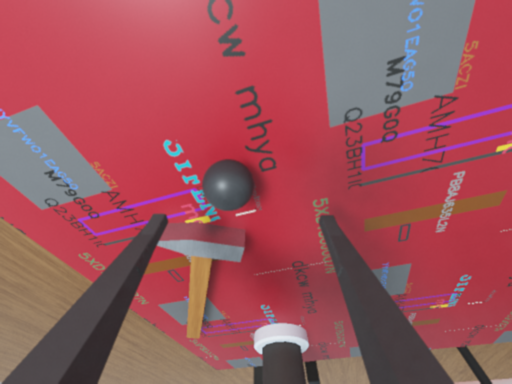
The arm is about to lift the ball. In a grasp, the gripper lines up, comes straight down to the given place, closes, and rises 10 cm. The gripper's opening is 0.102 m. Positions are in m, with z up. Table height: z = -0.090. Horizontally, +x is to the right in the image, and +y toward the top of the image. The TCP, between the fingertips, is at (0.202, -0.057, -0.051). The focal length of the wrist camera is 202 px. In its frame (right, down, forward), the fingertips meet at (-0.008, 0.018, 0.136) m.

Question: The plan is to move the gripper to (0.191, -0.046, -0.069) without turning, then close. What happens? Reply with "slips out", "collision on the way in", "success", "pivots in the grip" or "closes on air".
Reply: success

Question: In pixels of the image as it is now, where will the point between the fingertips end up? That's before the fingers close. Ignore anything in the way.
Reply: (228, 189)

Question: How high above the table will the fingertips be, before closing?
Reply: 0.021 m
